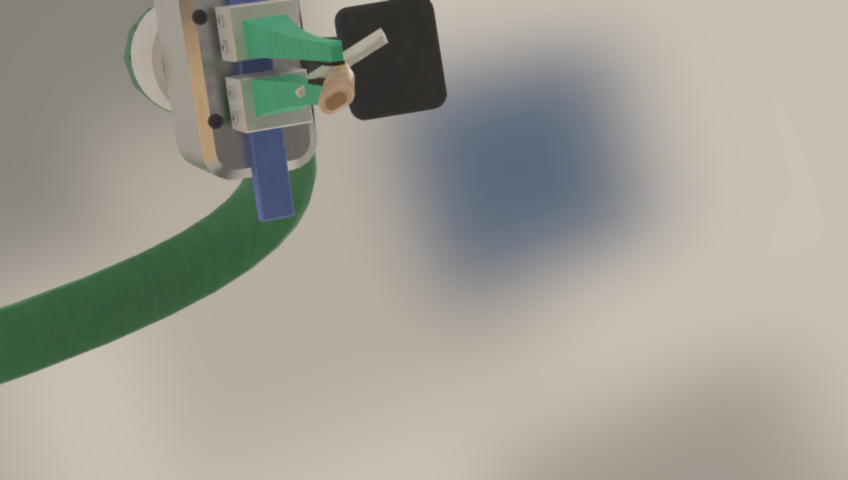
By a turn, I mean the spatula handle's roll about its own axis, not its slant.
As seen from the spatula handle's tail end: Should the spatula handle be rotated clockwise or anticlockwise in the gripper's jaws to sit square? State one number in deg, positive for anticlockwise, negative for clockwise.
+26
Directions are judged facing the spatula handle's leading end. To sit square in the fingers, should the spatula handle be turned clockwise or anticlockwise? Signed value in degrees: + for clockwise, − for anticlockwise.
+26
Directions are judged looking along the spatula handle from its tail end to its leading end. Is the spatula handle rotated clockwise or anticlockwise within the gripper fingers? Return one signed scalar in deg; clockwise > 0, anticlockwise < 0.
+26
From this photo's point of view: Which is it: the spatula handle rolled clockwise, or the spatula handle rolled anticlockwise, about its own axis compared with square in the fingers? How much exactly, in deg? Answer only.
26° anticlockwise
